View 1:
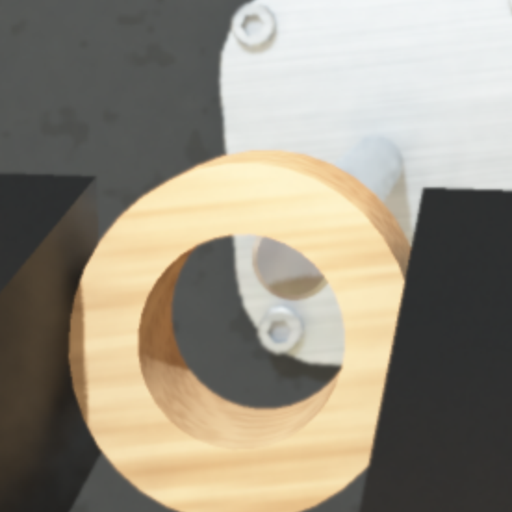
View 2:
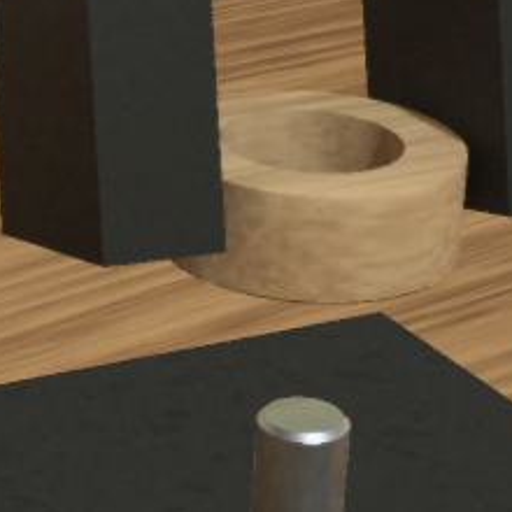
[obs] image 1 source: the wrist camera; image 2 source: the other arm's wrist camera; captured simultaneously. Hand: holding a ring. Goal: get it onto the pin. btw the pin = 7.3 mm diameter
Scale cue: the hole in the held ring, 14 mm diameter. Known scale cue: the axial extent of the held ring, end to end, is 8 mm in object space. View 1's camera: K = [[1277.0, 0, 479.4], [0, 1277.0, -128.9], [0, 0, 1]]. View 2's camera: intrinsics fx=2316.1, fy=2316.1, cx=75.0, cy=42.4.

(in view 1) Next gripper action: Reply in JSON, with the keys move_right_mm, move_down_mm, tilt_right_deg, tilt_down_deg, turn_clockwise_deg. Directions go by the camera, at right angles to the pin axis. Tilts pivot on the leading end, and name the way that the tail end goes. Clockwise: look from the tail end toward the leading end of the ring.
{"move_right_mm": -0.5, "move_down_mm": -1.0, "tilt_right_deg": 0, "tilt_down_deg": 0, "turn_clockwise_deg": 0}
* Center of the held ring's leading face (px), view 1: [265, 310]
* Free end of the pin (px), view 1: [293, 257]
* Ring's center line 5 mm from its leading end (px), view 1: [251, 328]
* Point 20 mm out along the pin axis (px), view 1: [242, 315]
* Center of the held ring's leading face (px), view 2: [304, 243]
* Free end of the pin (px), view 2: [303, 415]
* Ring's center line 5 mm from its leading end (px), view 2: [308, 182]
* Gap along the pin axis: 0.0142 m
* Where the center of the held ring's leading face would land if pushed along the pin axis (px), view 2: [292, 410]
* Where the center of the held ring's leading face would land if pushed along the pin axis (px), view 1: [299, 269]
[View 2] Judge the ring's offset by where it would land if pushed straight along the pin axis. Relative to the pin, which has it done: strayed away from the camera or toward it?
away
